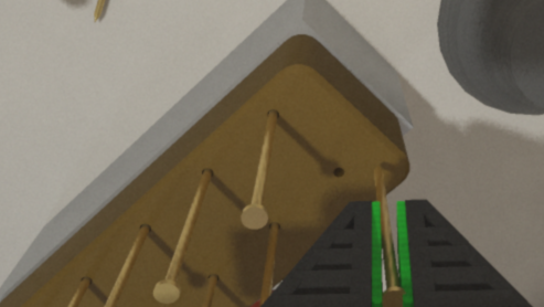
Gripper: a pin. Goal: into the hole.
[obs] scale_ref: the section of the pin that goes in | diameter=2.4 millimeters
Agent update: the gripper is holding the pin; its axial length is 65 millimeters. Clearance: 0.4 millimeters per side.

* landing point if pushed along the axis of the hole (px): (376, 160)
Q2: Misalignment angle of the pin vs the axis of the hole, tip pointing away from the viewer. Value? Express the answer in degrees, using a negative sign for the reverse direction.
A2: 14
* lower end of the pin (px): (377, 166)
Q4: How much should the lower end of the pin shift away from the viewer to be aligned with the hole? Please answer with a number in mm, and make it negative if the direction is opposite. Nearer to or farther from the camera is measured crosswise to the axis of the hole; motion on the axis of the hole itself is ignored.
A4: 3
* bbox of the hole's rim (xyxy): [333, 167, 344, 177]
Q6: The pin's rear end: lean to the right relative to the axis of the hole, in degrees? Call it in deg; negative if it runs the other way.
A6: -1
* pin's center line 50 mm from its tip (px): (389, 259)
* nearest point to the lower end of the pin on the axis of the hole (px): (339, 179)
